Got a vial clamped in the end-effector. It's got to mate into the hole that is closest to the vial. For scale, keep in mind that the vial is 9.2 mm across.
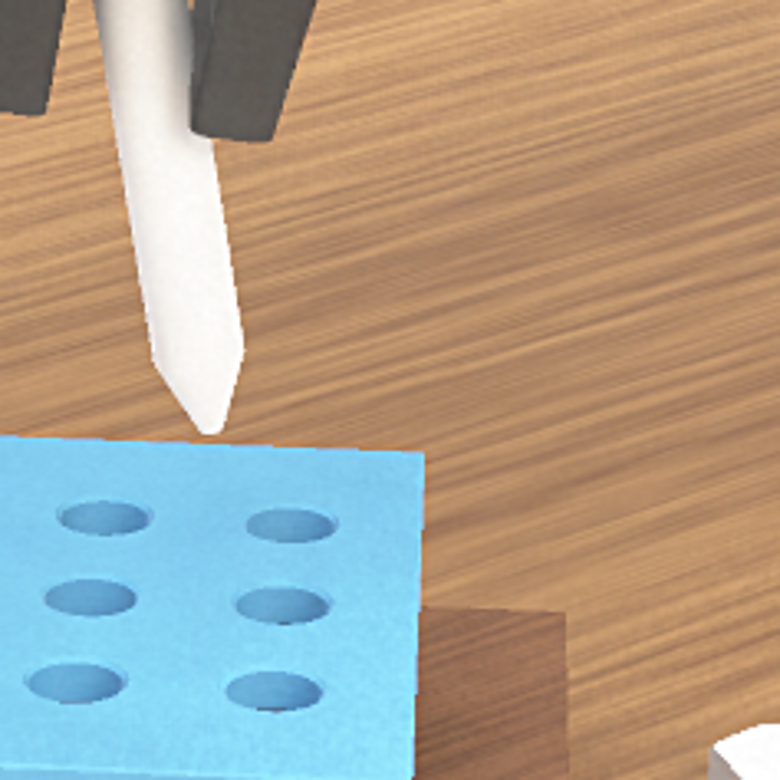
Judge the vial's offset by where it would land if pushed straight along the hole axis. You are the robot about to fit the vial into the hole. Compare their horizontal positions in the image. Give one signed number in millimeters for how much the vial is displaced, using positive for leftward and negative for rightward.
+7.1 mm
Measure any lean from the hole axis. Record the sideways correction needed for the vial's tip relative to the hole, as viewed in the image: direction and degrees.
Left, 10°
